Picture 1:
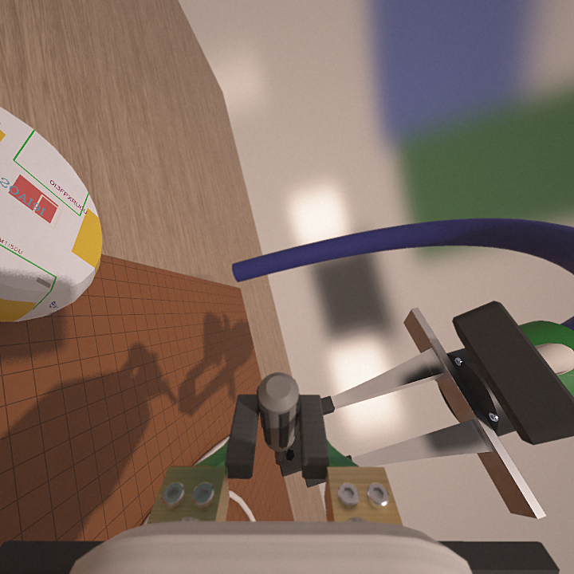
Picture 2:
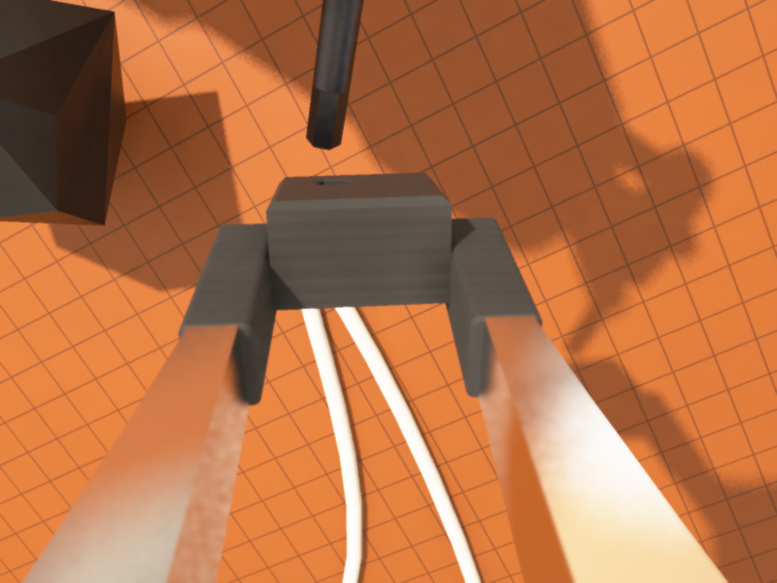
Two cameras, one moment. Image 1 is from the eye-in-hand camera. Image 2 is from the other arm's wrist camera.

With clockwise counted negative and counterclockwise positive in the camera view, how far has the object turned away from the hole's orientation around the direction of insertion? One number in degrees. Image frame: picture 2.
-5°

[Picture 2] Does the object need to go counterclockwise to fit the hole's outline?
Yes

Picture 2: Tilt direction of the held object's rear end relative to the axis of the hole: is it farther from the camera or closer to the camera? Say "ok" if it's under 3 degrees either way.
Closer

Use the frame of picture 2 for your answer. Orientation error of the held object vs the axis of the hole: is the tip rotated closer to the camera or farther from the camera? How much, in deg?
20 degrees farther

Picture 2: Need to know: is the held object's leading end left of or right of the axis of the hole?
Left

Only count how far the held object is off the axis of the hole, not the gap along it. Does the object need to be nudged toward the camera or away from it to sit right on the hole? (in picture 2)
Toward it

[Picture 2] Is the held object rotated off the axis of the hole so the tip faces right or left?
Left

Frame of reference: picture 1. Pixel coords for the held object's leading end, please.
[280, 460]

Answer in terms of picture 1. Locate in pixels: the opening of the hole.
[289, 454]

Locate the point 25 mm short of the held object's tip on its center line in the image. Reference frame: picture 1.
[279, 446]

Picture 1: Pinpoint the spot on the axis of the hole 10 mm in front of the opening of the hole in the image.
[284, 455]

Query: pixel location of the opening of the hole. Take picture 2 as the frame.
[332, 181]

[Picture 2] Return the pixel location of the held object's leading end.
[323, 143]

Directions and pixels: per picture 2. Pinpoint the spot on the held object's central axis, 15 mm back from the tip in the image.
[335, 54]

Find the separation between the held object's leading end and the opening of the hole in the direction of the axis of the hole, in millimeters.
5.6

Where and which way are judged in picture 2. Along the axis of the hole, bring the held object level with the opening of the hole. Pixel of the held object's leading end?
[324, 177]

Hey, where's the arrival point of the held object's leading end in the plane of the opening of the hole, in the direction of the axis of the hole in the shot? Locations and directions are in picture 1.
[282, 460]

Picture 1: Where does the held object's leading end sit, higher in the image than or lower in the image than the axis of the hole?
Lower

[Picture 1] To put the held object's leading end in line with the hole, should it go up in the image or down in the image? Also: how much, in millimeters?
2.4 mm up

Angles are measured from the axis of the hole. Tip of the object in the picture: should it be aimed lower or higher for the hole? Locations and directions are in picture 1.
higher
